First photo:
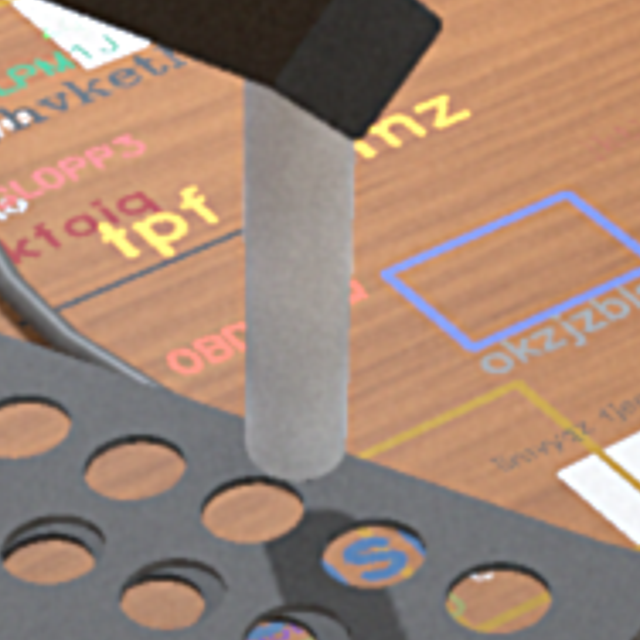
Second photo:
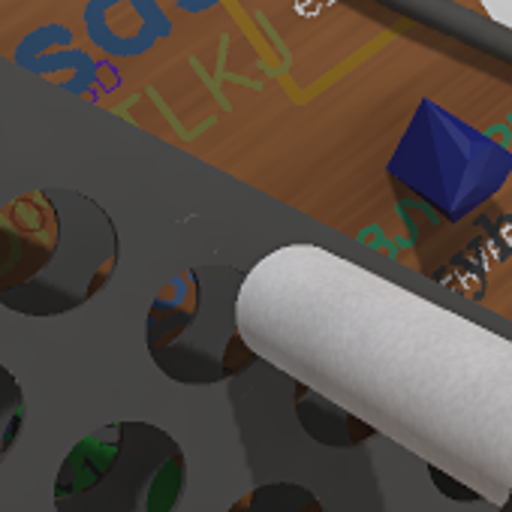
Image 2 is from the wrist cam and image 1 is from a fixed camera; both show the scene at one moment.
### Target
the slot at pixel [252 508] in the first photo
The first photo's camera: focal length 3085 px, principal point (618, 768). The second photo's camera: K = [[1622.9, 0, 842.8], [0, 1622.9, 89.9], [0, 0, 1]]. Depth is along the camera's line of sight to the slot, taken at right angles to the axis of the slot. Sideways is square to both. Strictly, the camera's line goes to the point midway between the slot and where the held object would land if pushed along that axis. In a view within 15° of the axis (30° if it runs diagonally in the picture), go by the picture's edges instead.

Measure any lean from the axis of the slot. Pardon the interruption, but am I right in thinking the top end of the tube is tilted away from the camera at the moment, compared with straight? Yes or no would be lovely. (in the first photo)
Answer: No
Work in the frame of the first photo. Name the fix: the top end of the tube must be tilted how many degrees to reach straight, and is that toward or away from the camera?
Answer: 9 degrees away from the camera
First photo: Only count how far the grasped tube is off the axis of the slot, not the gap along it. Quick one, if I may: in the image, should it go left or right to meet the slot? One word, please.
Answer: left
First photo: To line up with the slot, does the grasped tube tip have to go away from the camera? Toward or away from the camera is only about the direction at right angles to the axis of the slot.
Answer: No
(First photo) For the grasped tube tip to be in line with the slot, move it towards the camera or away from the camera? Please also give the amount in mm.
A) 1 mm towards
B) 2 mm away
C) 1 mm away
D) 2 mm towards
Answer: D
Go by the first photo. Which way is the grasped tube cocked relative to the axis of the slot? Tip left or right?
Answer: Left
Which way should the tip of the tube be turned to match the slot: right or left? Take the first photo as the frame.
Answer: Right
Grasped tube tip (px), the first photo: (296, 447)
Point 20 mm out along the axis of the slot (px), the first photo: (238, 396)
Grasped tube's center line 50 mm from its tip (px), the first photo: (299, 183)
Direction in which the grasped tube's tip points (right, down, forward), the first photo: [-0.09, 0.59, 0.80]
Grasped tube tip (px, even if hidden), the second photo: (290, 301)
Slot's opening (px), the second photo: (209, 325)
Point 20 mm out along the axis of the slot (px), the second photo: (268, 348)
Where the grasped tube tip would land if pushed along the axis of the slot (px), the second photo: (265, 293)
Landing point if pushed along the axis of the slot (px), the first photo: (300, 492)
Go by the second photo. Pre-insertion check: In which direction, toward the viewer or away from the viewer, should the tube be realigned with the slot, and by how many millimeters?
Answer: Toward the viewer, 5 mm
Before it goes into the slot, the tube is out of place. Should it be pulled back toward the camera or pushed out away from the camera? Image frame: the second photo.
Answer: Pulled back
